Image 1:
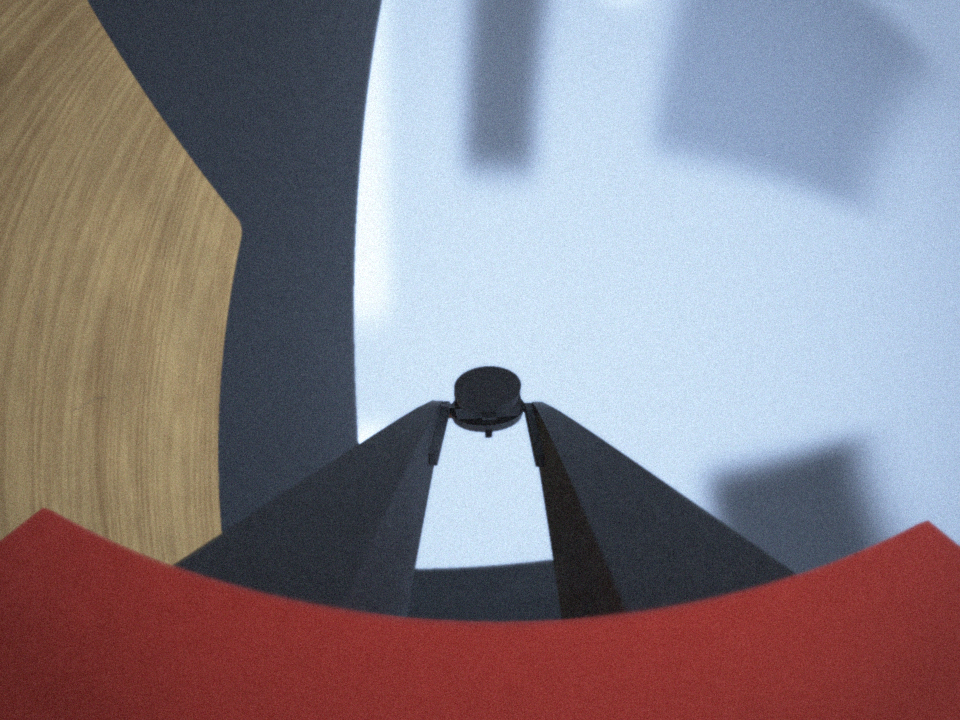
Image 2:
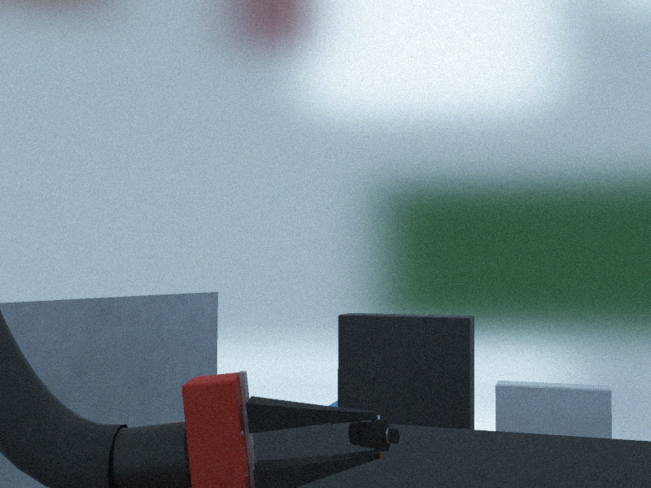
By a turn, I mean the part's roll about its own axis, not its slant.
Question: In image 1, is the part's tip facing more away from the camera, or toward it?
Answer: Away

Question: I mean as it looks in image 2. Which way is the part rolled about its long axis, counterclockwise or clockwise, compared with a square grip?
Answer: Clockwise

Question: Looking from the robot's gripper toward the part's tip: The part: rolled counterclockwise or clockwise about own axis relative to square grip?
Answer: Counterclockwise
